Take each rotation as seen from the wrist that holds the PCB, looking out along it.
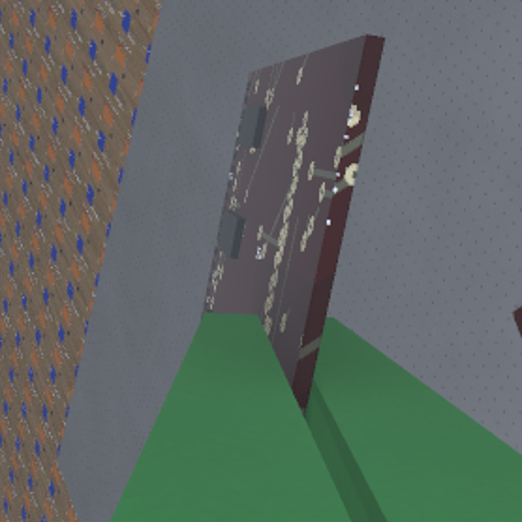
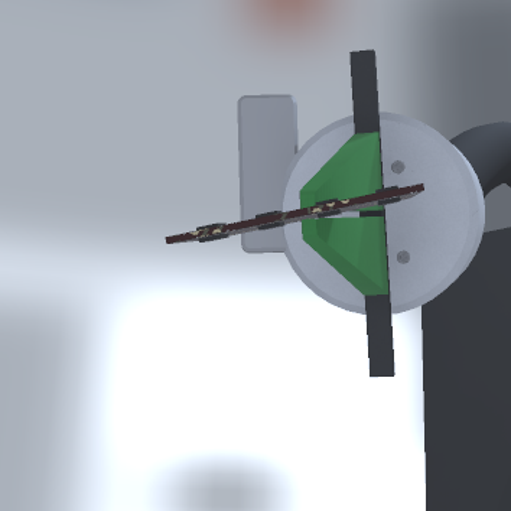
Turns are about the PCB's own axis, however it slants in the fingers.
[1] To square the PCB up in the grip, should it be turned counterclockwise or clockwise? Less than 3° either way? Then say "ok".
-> Counterclockwise
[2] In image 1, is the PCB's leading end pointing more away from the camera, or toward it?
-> Away
